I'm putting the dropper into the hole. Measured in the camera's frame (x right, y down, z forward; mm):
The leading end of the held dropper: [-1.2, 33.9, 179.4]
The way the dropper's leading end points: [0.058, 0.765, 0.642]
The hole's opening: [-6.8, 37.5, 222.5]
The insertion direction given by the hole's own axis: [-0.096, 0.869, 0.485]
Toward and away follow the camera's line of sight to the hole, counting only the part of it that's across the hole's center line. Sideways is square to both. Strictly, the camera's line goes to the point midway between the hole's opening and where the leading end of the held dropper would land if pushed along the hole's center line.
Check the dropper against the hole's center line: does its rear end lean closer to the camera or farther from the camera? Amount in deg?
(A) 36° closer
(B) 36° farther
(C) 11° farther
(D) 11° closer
D
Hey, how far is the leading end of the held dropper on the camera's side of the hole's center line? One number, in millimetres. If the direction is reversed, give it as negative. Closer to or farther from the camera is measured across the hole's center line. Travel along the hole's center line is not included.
+35.6
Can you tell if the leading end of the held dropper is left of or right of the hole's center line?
right
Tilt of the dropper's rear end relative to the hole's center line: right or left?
left
